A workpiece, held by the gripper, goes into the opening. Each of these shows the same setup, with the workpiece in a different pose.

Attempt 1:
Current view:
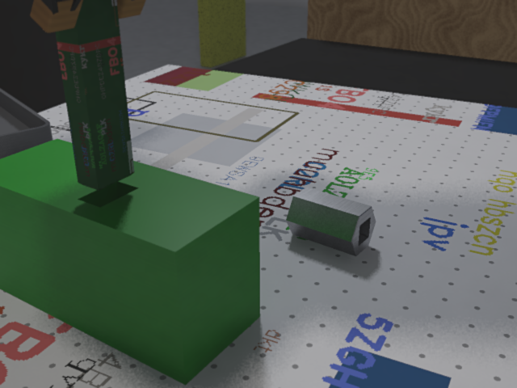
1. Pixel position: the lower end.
[107, 180]

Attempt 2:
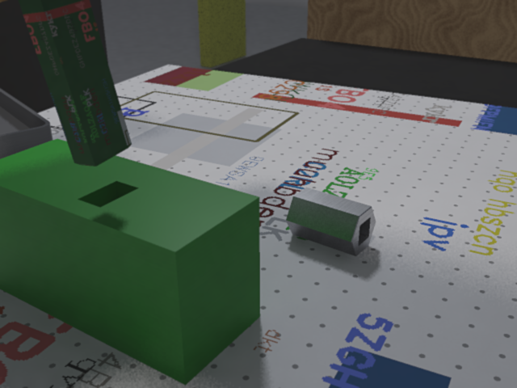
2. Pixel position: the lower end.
[104, 156]

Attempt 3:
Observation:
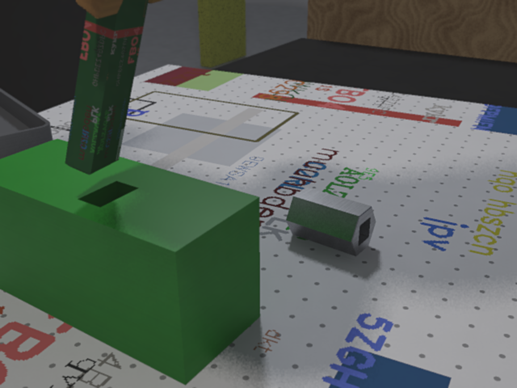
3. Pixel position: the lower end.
[92, 164]

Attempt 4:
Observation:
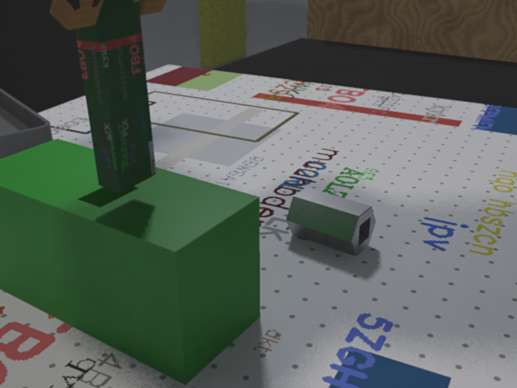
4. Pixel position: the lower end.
[128, 181]

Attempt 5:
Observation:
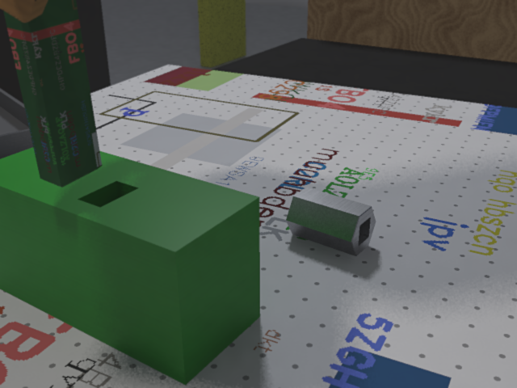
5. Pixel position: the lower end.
[72, 174]

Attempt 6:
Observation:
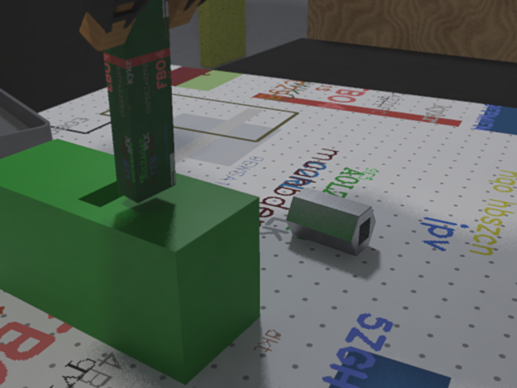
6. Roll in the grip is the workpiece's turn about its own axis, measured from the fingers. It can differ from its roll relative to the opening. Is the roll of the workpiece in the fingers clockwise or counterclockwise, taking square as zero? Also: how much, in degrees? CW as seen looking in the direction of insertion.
7° clockwise
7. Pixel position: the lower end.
[147, 190]

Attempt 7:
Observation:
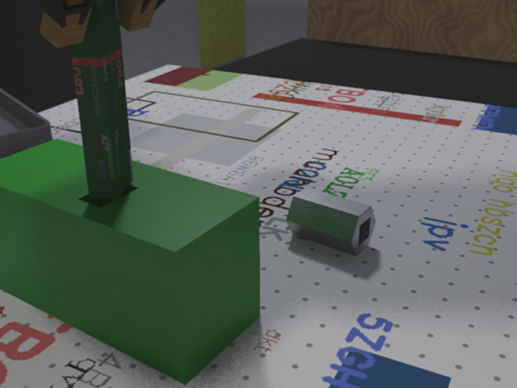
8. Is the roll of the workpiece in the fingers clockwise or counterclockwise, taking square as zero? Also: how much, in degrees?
26° counterclockwise
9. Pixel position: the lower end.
[112, 190]

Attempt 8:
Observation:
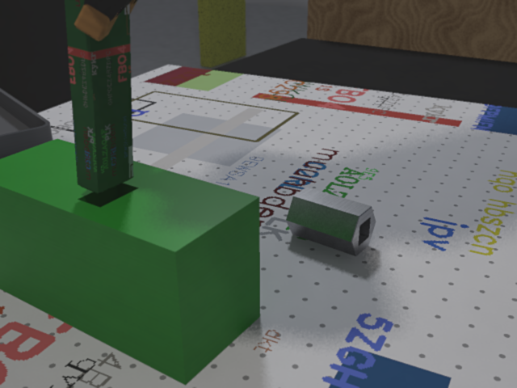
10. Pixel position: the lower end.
[106, 183]
